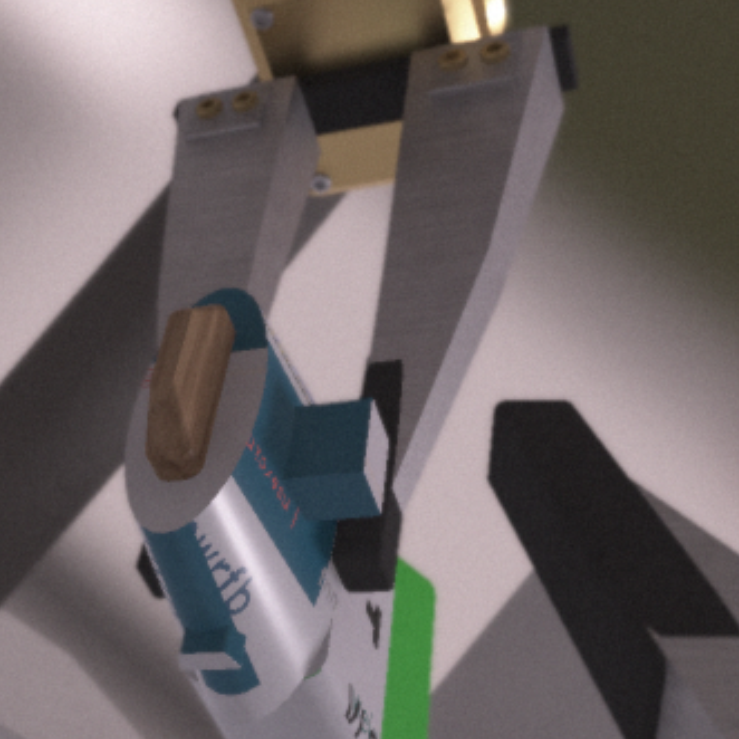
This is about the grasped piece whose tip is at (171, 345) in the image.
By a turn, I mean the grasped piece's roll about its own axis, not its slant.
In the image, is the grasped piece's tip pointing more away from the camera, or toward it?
Toward
